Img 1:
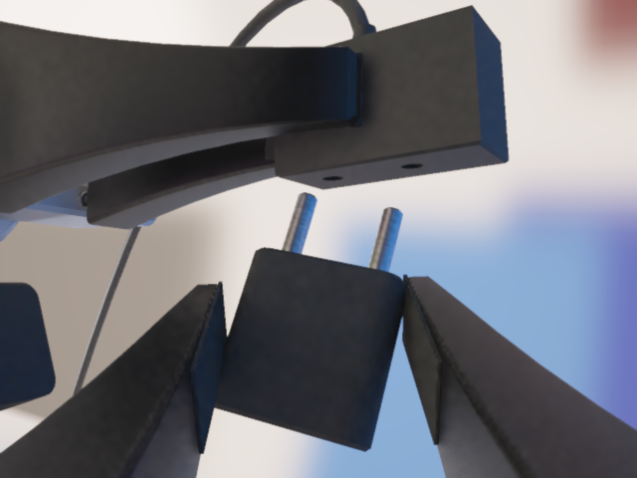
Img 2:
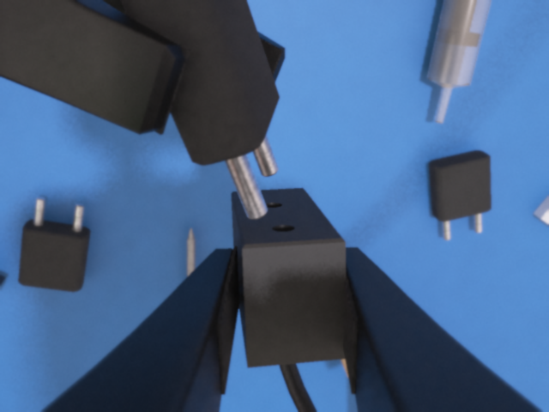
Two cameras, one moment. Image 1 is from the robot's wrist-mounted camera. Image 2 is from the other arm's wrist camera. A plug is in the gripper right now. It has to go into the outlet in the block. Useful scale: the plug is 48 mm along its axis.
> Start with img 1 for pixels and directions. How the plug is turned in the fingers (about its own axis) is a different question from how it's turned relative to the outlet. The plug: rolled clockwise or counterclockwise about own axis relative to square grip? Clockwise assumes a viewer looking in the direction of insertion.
counterclockwise
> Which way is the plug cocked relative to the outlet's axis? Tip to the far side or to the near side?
far side
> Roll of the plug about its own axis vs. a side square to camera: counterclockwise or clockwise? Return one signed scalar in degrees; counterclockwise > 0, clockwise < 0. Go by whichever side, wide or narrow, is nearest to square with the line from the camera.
15
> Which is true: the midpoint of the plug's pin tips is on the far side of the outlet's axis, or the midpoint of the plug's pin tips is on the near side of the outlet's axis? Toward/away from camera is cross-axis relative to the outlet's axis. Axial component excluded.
near side
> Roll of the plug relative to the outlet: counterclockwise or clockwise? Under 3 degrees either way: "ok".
clockwise
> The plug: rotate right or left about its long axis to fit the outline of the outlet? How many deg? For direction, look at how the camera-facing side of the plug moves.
left, 17 degrees
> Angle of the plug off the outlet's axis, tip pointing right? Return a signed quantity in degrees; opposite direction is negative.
17
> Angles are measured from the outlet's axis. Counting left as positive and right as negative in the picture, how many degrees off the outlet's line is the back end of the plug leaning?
17°
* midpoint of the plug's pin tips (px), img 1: (350, 202)
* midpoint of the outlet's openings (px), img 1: (371, 172)
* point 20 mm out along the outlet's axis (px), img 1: (375, 265)
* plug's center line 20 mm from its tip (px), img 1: (325, 291)
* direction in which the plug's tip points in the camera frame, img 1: [0.27, -0.92, 0.29]
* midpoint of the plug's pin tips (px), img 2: (264, 192)
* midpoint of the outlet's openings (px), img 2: (277, 215)
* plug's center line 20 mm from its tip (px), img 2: (232, 107)
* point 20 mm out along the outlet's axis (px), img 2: (275, 127)
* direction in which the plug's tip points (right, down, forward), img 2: [0.32, 0.84, 0.43]
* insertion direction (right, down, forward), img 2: [0.03, 0.96, 0.26]
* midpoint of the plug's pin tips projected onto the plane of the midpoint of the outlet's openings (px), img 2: (265, 221)
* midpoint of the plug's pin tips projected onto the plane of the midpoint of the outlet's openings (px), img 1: (348, 172)
